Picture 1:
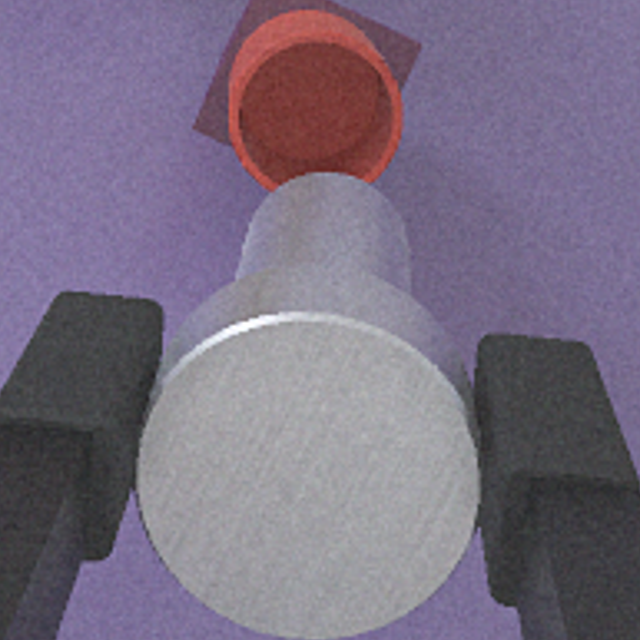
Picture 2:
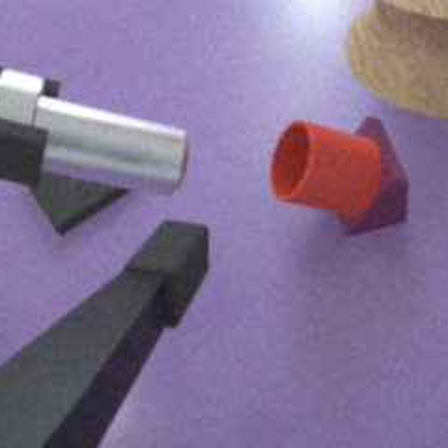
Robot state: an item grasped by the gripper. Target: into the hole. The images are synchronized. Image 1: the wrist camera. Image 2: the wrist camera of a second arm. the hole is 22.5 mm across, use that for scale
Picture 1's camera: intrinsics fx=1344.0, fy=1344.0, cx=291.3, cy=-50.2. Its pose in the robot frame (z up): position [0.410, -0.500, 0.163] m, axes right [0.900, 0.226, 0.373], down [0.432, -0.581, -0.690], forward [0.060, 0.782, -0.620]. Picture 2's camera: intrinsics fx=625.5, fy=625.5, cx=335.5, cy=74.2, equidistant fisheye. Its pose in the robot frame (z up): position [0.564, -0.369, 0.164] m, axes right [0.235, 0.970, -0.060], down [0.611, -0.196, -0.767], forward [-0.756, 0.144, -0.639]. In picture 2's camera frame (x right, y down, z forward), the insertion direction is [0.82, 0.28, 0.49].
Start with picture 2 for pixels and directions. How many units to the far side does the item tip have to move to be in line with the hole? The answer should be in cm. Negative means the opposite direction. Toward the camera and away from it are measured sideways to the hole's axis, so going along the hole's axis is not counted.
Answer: -0.29
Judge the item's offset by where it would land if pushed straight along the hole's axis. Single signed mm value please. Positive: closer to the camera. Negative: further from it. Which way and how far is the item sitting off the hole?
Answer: -2.9
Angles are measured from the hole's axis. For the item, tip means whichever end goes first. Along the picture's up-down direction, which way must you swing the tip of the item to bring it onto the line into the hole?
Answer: Downward
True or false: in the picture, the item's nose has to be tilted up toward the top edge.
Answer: False
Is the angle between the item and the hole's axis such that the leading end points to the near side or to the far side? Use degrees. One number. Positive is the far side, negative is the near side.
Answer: -6.4
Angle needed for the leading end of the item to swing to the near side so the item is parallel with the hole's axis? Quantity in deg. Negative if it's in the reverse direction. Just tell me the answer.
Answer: -6.4
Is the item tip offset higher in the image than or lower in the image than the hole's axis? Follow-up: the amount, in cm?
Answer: lower, 0.87 cm
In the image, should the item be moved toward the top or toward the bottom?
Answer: Top
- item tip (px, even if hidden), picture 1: [327, 245]
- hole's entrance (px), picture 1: [316, 118]
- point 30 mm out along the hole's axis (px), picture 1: [330, 167]
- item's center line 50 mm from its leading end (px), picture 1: [309, 457]
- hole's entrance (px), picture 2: [289, 159]
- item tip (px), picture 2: [181, 163]
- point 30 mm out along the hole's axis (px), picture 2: [197, 136]
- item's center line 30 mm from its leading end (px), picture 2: [77, 141]
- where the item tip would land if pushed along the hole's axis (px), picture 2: [278, 186]
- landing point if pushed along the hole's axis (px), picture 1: [313, 180]
